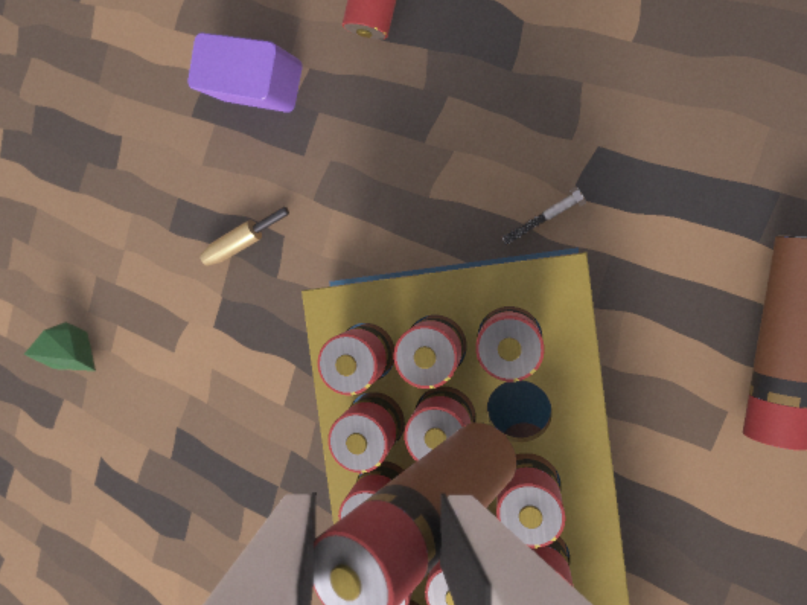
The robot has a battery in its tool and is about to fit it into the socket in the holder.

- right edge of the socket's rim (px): [552, 413]
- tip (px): [483, 455]
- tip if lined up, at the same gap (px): [520, 441]

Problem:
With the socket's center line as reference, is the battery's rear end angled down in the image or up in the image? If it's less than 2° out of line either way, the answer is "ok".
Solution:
down

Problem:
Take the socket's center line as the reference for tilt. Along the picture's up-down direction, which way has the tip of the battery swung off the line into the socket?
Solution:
Upward
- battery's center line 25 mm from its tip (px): [443, 492]
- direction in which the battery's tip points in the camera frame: [0.55, -0.13, 0.82]
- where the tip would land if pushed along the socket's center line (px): [487, 423]
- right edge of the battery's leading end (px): [517, 462]

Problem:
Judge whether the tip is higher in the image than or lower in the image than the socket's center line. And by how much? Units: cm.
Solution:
0.5 cm lower

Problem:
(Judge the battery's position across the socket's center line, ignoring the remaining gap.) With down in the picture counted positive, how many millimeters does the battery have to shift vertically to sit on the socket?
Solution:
-5 mm
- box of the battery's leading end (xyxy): [451, 422, 517, 488]

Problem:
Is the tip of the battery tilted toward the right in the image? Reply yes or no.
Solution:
yes

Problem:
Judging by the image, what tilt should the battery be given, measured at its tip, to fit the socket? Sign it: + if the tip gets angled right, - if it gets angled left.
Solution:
-18.8°
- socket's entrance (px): [518, 411]
